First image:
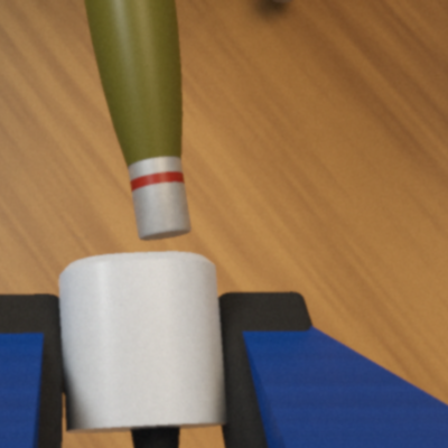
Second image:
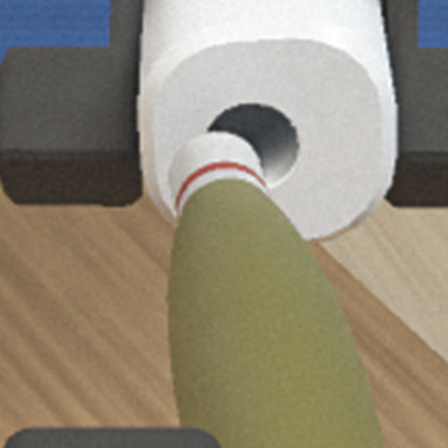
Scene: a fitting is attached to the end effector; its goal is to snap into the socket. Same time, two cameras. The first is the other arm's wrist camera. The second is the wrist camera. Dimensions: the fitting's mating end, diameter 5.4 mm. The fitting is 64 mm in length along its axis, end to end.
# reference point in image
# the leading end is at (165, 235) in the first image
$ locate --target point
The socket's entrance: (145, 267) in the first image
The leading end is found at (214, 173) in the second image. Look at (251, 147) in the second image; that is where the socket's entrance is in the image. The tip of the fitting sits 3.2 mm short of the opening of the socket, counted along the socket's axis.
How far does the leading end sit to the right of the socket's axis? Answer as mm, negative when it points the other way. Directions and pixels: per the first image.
2.2

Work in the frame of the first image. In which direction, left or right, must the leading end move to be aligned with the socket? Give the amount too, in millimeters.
2.2 mm left

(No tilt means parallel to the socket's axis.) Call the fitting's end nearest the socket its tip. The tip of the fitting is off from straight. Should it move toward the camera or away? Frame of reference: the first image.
toward

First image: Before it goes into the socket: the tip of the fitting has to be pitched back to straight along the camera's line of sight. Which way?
Toward the lens

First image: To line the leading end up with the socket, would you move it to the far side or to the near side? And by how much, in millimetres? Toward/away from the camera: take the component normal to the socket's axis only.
0.2 mm to the near side

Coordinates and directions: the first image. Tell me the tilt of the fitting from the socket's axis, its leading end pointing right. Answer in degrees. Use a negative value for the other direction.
5

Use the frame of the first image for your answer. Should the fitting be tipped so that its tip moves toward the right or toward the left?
Its tip should move toward the left.
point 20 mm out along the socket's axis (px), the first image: (133, 78)
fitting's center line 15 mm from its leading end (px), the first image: (143, 91)
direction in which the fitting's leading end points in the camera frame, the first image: [0.14, 0.99, -0.09]
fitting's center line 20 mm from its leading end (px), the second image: (252, 321)
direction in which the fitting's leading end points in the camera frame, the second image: [-0.07, -0.48, 0.88]
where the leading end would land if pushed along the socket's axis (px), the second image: (214, 149)
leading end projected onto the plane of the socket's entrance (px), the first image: (167, 266)
